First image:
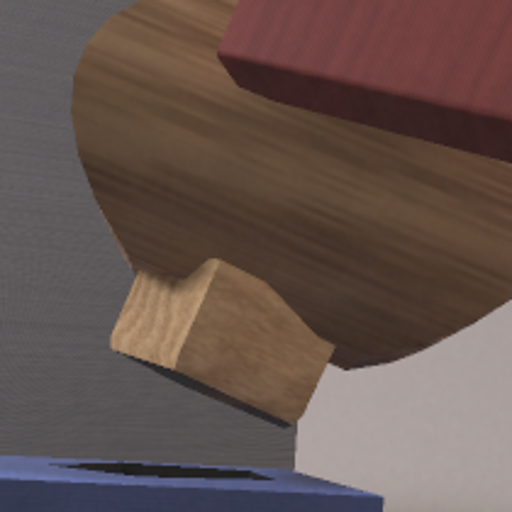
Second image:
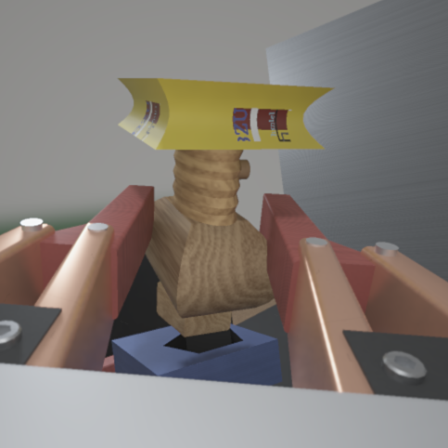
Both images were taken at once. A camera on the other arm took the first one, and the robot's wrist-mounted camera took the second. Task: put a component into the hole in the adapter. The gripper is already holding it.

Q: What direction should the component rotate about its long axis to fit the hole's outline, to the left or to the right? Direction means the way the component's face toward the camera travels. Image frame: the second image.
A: right

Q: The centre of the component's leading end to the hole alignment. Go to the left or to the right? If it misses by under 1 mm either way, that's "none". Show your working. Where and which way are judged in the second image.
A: Tip at (195, 316), hole at (203, 339)
Gap along the axis ≈ 10.9 mm
Pushed straight in, it lands at (199, 344)
Its miss has a component of 5.5 px to the left
Scale that way ≈ 2.56 px/mm
Offset = 5.5 / 2.56 = 2.1 mm
So: right

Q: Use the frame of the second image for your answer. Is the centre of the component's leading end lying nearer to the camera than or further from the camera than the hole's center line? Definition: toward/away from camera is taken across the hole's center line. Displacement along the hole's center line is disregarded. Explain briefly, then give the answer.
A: The second image: tip at (195, 316), hole at (203, 339)
The first image: tip at (208, 391), hole at (166, 470)
Let g be the gap along the axis, d the offset away from the second image's camera, and s the offset to the right in the second image
s ≈ -2.1 mm
In the second image it looks 8.7 mm out along the axis: 0.96 g + 0.29 d = 8.7
In the first image it looks 4.9 mm across the axis (right is positive): -0.93 d + 0.36 s = 4.9
Solving: g = 10.9 mm, d = -6.1 mm
So: nearer

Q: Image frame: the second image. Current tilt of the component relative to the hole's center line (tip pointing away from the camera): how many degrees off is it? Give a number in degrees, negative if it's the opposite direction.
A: +19

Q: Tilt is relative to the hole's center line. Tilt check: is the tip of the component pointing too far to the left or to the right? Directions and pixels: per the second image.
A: left
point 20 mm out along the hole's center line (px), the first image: (176, 322)
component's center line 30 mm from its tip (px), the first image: (308, 171)
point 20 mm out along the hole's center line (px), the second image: (198, 289)
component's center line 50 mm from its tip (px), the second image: (203, 189)
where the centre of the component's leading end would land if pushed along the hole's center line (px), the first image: (202, 474)

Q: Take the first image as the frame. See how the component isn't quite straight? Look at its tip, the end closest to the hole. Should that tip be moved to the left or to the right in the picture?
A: Right
